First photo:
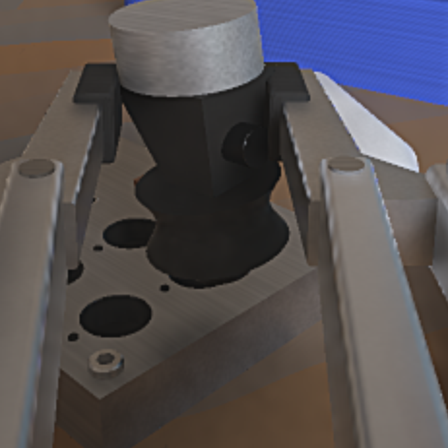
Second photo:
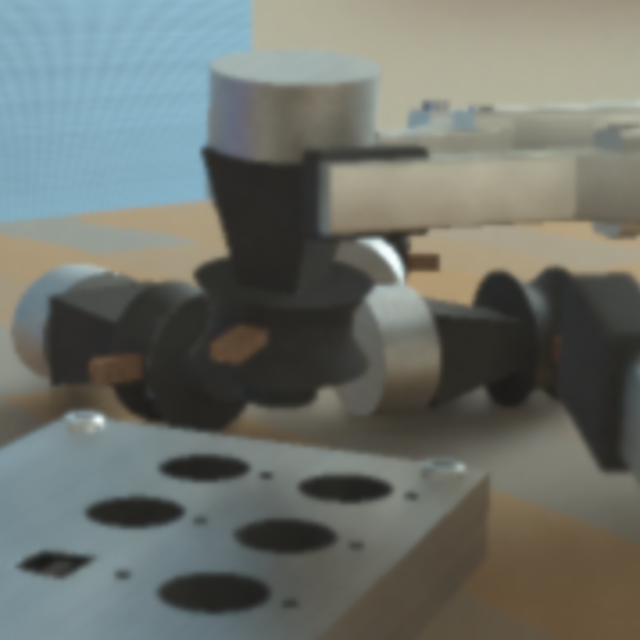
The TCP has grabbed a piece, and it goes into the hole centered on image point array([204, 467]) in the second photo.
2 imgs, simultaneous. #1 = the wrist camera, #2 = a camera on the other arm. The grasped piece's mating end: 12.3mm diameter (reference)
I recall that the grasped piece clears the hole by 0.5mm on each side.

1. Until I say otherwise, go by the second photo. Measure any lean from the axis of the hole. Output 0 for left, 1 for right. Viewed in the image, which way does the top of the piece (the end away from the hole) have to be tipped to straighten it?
0

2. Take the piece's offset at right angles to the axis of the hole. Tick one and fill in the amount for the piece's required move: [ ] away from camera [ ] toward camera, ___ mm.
Toward camera, 9.0 mm

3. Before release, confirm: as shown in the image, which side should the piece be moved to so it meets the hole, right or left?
Left

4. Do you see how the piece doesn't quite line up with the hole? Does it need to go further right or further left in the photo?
It needs to go further left.

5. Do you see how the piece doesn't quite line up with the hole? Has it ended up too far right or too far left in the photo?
It's ended up too far right.

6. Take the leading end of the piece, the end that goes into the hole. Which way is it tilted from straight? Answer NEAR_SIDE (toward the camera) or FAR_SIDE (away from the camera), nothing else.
FAR_SIDE
